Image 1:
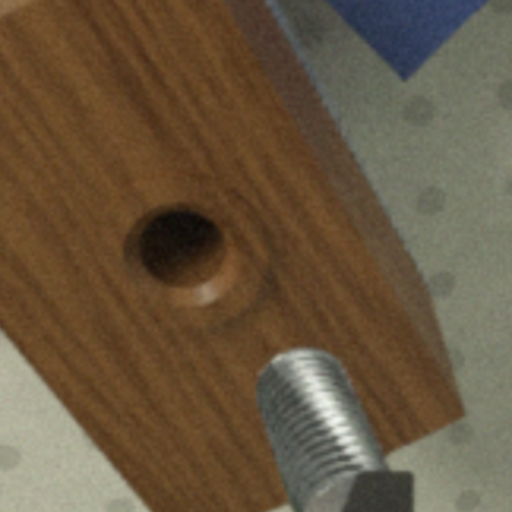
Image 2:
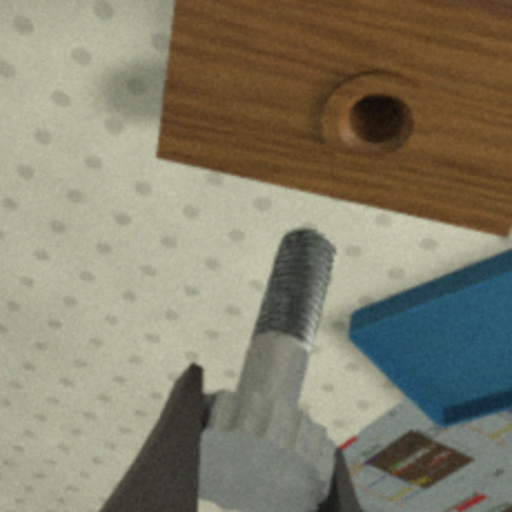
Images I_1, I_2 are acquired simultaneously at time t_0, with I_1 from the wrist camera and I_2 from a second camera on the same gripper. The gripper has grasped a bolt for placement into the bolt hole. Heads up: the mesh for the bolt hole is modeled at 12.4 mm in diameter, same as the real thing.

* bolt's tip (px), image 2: x=308, y=247
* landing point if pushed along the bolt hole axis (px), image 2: x=320, y=157
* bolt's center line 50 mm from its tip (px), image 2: x=251, y=451
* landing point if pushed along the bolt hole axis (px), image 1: x=288, y=272
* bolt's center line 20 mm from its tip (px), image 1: x=336, y=478

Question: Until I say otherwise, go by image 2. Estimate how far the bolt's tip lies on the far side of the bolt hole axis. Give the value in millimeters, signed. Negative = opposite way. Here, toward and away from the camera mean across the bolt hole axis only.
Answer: 10.0

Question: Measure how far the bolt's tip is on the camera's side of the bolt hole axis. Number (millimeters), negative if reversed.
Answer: -10.0
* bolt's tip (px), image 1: x=300, y=386

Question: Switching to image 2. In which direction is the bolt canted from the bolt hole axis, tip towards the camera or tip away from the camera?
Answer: towards

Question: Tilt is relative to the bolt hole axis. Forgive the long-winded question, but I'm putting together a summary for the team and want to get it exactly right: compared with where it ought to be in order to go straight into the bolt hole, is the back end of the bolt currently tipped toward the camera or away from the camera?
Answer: Away
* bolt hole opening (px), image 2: x=376, y=124
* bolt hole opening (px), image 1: x=182, y=256

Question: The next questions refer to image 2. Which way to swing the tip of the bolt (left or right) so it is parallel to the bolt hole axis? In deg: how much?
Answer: left, 6 deg

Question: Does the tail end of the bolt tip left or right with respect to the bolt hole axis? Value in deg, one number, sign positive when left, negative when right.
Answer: 6
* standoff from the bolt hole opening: 31.7 mm
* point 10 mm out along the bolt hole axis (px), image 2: x=374, y=150

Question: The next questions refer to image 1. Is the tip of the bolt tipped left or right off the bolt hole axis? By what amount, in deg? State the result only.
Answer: left, 9 deg

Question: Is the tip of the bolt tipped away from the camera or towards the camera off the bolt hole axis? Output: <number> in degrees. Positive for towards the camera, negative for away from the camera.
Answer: 1

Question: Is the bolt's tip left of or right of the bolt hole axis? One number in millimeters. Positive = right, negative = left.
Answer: 14.9

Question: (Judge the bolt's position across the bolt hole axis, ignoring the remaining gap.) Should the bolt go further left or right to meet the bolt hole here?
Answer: left
